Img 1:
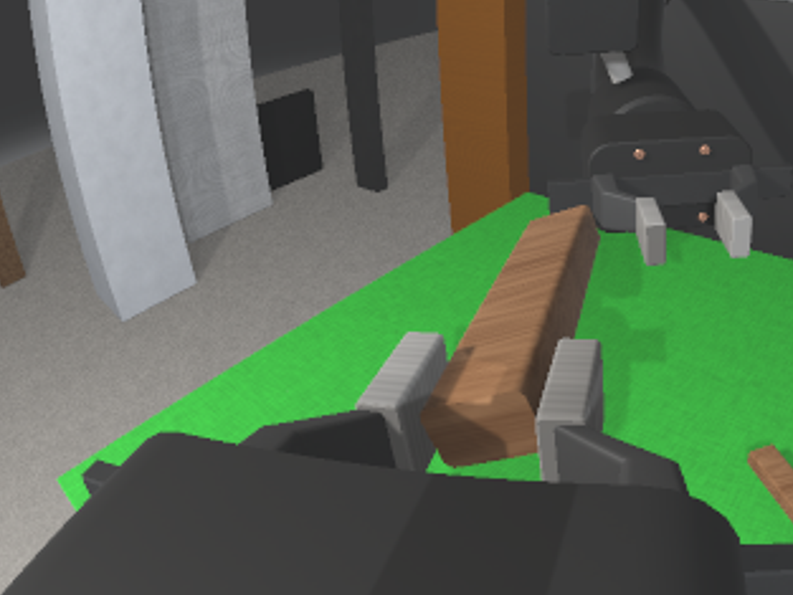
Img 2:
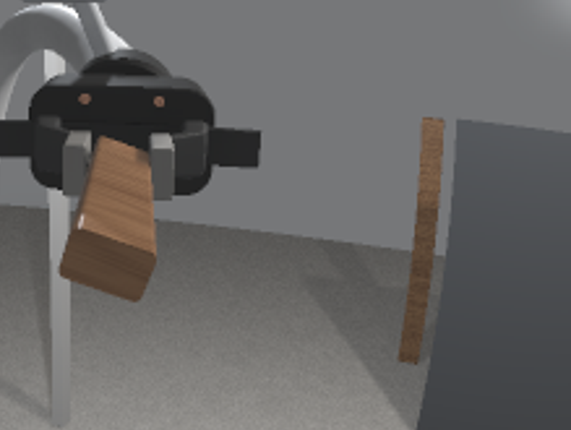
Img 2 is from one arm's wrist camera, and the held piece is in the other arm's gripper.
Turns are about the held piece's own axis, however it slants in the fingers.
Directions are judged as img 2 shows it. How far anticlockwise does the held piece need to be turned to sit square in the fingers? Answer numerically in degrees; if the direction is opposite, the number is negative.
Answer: 17
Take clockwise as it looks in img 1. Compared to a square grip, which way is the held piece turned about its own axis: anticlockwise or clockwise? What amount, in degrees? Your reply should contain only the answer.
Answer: 17 degrees anticlockwise
